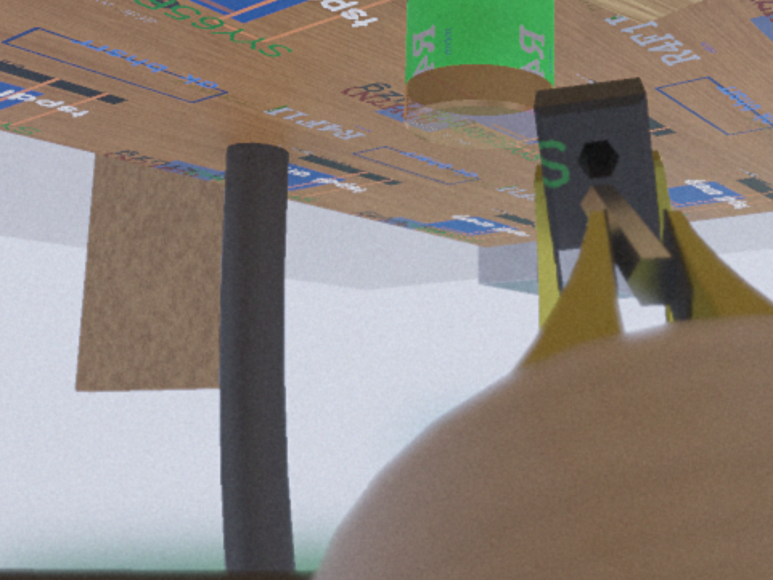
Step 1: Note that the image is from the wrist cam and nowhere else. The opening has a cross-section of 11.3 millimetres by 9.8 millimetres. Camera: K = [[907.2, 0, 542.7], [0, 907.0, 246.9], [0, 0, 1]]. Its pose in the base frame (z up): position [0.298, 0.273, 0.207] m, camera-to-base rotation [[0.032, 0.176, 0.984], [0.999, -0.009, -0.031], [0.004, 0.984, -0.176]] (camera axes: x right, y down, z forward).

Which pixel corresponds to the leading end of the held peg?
(602, 203)
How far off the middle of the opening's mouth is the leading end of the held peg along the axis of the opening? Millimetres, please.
Can't tell exactly when looking along the axis: roughly 12 to 37 mm. A side view would settle it.
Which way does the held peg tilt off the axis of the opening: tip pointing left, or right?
left
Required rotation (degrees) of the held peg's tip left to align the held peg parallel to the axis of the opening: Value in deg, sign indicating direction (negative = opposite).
-7.5
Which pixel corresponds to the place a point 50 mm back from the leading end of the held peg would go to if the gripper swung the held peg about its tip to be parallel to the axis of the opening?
(612, 286)
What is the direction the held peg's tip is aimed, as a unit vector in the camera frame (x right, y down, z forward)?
[-0.10, -0.28, 0.96]
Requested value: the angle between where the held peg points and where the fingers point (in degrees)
8.0°
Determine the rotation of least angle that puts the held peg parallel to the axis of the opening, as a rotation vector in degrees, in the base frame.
[4, 4, 6]
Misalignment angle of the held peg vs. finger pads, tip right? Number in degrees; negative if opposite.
-7.1
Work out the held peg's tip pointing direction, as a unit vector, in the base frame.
[0.89, -0.12, -0.44]
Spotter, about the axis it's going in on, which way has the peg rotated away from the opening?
Clockwise
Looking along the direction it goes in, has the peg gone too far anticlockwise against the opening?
No
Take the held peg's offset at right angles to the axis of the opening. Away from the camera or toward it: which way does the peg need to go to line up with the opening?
toward
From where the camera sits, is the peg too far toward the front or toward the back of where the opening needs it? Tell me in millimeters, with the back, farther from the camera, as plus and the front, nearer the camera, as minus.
+3.7 mm
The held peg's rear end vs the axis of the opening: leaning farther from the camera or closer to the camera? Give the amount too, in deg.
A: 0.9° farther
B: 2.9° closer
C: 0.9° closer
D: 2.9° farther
B
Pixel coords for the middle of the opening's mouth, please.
(598, 159)
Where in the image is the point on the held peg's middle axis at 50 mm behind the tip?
(646, 268)
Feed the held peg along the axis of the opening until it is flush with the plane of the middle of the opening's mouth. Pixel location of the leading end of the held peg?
(598, 173)
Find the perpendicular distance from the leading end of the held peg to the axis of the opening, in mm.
3.7 mm
